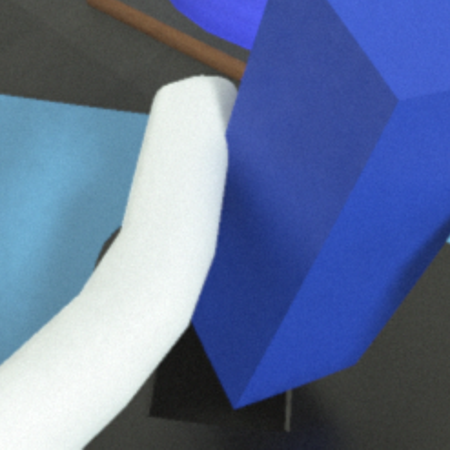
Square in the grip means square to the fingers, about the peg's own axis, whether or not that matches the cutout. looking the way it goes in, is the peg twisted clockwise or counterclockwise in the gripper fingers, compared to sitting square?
counterclockwise
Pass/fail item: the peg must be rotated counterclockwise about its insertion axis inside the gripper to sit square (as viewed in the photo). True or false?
False
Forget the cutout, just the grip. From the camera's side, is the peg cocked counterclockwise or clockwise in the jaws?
counterclockwise
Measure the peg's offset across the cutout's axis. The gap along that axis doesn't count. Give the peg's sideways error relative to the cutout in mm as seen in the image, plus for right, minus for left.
+5.0 mm
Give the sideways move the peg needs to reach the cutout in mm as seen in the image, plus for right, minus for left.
-5.0 mm
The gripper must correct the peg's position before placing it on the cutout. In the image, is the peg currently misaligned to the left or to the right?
To the right
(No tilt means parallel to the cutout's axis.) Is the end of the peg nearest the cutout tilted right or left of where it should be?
left
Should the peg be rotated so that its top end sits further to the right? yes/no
no
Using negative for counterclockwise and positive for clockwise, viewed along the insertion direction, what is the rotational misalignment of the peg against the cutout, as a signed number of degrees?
-30°
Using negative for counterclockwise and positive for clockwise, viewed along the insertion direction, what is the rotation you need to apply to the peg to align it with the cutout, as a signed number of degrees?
+30°
